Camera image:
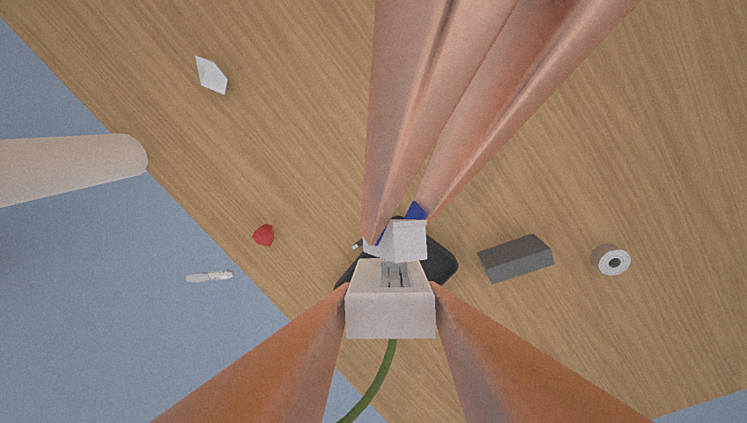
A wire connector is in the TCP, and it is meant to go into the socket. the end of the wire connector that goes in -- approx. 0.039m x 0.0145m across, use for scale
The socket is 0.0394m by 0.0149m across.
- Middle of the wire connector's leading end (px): (391, 255)
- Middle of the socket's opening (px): (395, 272)
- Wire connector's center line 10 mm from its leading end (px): (390, 233)
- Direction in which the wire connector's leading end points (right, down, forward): [0.06, 1.00, 0.00]
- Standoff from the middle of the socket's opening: 10 mm
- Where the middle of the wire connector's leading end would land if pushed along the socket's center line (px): (392, 277)

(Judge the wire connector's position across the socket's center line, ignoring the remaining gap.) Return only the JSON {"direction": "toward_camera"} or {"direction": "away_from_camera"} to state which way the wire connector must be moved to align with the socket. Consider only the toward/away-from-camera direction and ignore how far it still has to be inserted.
{"direction": "away_from_camera"}

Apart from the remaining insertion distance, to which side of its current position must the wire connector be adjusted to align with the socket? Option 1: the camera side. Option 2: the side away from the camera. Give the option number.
2

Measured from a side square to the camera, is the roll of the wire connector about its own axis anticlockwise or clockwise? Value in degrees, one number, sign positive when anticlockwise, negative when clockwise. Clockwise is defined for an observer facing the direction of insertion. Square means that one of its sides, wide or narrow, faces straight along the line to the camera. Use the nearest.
24

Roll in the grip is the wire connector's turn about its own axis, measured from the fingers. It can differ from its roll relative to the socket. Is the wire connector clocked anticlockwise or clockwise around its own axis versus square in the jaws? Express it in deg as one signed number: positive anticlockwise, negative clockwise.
-14

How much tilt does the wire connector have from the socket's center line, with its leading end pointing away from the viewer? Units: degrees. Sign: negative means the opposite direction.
-5

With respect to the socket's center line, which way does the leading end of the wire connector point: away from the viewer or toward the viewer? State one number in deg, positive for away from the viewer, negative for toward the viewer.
-5

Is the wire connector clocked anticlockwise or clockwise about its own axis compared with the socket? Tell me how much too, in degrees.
23° anticlockwise

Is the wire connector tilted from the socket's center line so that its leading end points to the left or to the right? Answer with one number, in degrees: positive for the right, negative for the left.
2

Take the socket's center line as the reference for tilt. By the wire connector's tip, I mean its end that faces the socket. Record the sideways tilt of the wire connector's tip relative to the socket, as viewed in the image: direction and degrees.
Right, 2°
